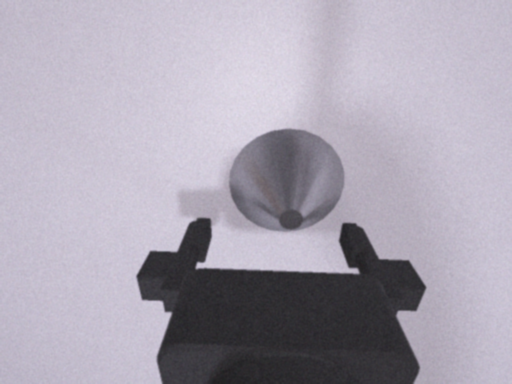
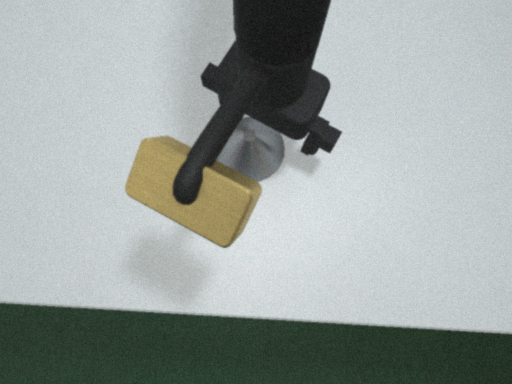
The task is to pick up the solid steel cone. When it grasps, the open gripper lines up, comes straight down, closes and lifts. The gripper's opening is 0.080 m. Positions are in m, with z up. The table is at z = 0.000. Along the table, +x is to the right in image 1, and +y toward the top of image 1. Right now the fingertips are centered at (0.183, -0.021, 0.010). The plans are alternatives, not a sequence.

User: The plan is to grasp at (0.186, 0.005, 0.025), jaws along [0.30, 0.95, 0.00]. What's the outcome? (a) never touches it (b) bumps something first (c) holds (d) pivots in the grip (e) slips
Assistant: e

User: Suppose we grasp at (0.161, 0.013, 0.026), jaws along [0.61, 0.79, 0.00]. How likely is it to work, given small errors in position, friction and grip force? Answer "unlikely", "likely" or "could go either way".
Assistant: unlikely
